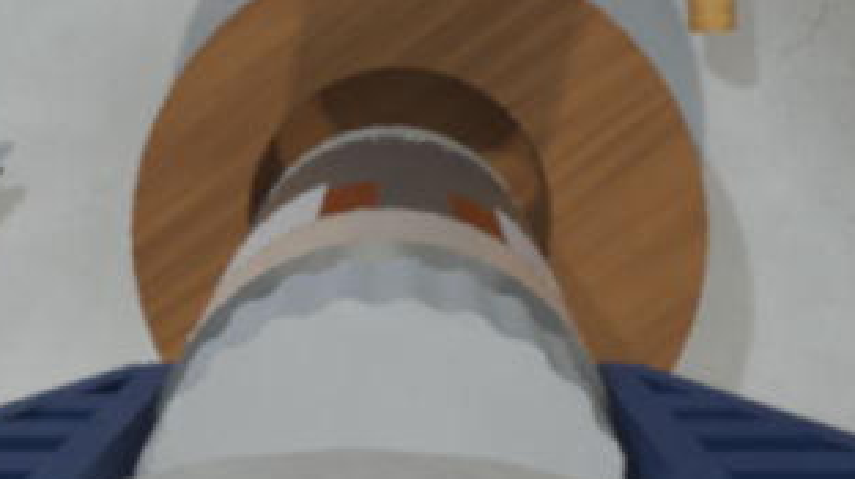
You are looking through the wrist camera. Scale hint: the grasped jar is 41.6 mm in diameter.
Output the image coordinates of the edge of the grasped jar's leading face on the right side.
(517, 264)
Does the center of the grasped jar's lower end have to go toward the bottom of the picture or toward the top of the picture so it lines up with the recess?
Up
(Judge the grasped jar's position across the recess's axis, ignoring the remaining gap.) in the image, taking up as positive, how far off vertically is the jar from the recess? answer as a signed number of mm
-3.0 mm
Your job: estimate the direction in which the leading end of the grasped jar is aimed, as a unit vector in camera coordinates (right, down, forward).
[0.00, -0.02, 1.00]
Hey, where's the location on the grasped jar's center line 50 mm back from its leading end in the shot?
(387, 386)
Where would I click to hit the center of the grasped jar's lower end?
(391, 264)
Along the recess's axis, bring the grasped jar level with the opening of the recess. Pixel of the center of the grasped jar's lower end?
(392, 236)
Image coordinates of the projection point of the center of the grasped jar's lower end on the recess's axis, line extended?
(399, 244)
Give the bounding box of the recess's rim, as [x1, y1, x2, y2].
[248, 66, 551, 368]
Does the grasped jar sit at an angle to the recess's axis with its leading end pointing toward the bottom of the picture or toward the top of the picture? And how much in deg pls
0°
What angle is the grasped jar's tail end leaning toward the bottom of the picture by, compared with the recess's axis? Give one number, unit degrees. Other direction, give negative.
0
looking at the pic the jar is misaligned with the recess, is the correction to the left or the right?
to the right
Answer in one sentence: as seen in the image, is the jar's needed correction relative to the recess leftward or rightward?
Its needed correction is rightward.
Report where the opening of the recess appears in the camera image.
(399, 218)
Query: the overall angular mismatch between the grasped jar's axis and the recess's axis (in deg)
0°
